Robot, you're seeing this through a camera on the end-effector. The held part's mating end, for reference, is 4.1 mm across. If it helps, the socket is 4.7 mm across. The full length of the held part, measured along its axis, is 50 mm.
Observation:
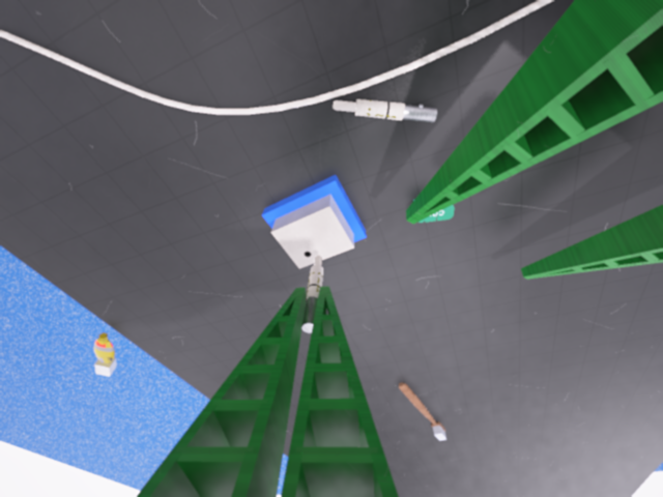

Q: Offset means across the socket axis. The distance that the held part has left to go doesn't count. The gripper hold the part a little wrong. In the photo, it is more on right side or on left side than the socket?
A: Right side
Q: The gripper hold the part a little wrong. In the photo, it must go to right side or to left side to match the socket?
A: Left side
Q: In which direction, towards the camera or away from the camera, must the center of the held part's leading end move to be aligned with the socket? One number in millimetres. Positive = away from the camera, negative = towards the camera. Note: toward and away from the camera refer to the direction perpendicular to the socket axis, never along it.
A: 4.4
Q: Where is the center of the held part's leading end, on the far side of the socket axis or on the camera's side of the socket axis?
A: camera's side
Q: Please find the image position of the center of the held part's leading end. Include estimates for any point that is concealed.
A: (318, 256)
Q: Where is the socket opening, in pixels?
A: (307, 254)
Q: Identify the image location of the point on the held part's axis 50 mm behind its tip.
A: (309, 328)
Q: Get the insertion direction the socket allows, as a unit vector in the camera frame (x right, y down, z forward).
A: [0.03, -0.62, 0.79]
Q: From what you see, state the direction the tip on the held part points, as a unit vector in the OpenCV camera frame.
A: [0.05, -0.61, 0.79]
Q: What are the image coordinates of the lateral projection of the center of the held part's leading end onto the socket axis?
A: (306, 261)
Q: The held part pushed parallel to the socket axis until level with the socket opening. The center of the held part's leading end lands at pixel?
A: (319, 250)
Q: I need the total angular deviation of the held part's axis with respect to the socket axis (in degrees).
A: 1°
